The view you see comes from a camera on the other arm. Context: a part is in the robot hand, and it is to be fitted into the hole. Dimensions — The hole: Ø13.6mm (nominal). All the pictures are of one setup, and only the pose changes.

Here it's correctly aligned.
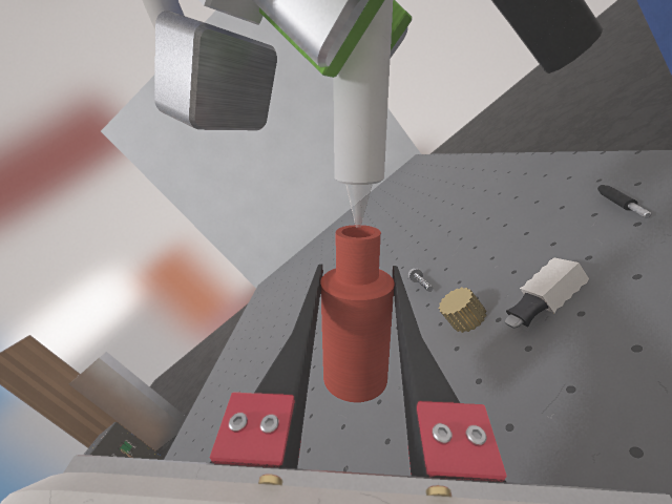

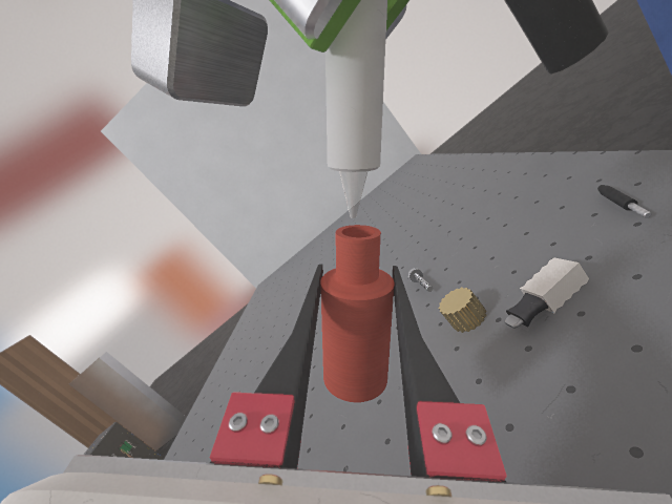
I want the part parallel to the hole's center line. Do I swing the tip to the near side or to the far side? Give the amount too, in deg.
0 degrees

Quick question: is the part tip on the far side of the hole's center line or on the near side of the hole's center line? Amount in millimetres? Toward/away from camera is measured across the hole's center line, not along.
5.7 mm to the near side

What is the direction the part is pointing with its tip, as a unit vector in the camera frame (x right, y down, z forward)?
[0.01, 0.92, 0.39]

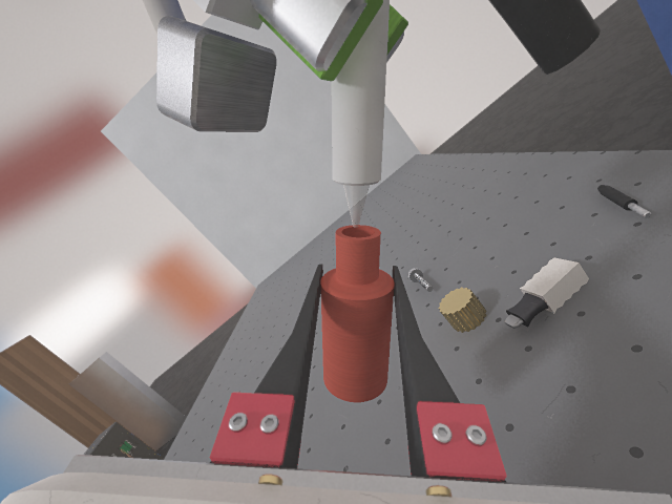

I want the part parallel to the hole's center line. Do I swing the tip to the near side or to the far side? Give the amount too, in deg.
0 degrees

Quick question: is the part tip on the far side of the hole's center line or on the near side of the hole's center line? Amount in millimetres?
2.7 mm to the far side

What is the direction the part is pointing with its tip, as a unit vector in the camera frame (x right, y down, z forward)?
[0.01, 0.92, 0.39]

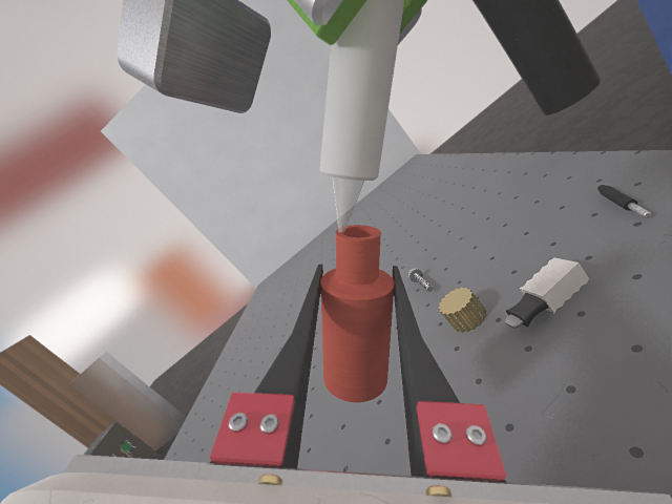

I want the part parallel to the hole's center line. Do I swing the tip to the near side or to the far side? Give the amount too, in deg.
4 degrees to the far side

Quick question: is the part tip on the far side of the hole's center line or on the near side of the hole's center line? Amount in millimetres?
20.5 mm to the near side

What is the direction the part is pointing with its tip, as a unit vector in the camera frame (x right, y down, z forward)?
[-0.11, 0.94, 0.33]

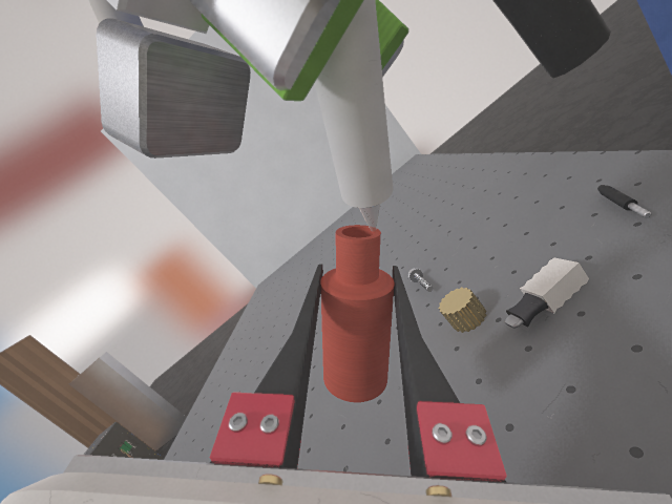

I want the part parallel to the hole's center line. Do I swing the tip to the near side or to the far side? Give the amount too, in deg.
24 degrees to the near side

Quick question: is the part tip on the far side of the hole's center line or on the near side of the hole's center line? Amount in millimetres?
1.4 mm to the far side

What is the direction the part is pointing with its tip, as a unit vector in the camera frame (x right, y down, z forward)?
[0.20, 0.68, 0.71]

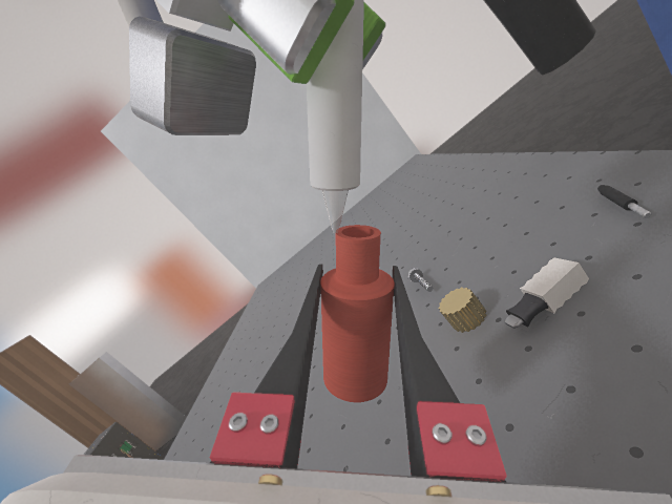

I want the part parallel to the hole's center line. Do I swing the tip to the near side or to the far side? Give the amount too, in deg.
0 degrees

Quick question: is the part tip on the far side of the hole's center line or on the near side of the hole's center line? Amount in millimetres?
1.7 mm to the near side

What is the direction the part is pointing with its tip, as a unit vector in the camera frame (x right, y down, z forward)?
[0.01, 0.92, 0.39]

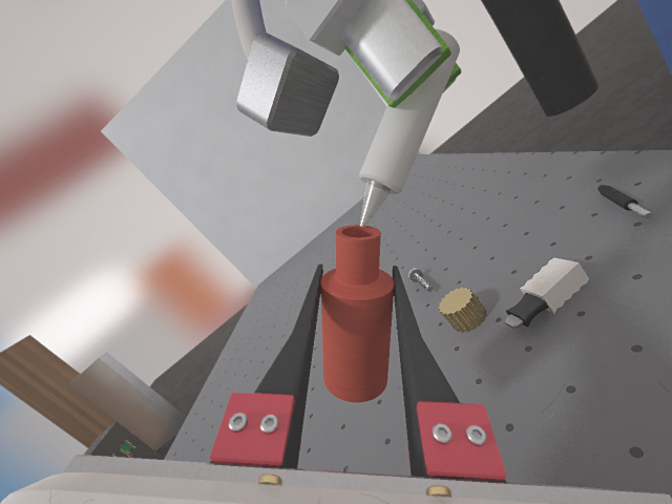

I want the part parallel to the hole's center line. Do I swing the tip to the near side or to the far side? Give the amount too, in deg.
22 degrees to the far side

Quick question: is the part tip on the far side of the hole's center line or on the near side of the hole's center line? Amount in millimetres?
4.3 mm to the far side

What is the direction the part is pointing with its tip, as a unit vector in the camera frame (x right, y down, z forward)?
[-0.38, 0.92, 0.04]
